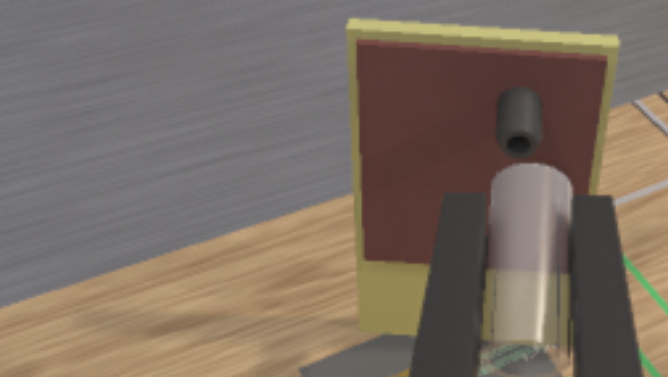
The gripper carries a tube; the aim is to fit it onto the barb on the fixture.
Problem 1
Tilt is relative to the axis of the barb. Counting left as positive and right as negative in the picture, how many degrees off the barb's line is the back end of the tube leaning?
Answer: 2°
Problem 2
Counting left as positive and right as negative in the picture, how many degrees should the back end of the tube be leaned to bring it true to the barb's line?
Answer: -2°
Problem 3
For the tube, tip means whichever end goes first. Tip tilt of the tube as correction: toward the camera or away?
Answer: As correction, the tip should be tilted 12° away from the camera.
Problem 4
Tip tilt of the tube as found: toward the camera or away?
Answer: As found, the tip is tilted 12° toward the camera.
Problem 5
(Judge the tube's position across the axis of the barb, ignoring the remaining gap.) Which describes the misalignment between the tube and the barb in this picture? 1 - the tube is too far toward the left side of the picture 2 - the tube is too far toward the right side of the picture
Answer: 2
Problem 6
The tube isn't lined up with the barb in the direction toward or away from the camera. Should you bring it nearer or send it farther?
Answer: Farther
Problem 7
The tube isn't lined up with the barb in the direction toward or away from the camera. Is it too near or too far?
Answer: Too near
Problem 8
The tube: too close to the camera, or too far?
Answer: Too close
